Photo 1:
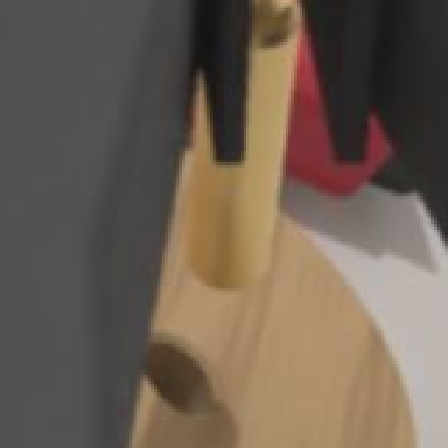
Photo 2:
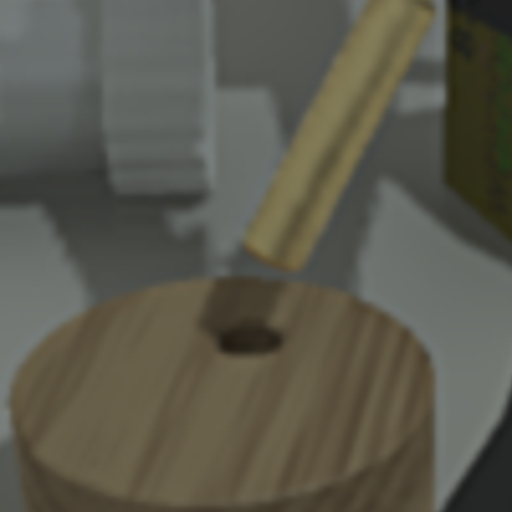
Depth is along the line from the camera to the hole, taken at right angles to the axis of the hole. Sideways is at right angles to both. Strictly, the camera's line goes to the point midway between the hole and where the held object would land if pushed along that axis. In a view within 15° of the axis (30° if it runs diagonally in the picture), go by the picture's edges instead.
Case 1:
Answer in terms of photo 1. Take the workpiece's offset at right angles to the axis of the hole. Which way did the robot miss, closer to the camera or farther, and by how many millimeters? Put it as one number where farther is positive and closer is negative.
+1.1 mm

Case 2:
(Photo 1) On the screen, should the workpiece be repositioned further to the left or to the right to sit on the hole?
It should be repositioned further to the right.

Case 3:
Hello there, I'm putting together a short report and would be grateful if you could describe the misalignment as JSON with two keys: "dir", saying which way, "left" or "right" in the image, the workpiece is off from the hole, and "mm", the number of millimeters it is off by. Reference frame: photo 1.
{"dir": "left", "mm": 3.4}

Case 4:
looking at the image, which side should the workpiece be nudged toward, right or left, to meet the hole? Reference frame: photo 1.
right

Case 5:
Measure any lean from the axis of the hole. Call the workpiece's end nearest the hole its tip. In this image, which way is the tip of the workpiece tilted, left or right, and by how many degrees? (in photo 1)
Right, 19 degrees

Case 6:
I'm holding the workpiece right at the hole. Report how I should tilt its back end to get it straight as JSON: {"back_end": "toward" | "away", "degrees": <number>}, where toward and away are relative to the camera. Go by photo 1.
{"back_end": "away", "degrees": 27}

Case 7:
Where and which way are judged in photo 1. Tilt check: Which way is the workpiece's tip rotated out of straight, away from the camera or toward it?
The tip is rotated 27° away from the camera.

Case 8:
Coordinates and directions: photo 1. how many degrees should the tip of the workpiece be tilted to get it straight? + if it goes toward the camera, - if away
+27°
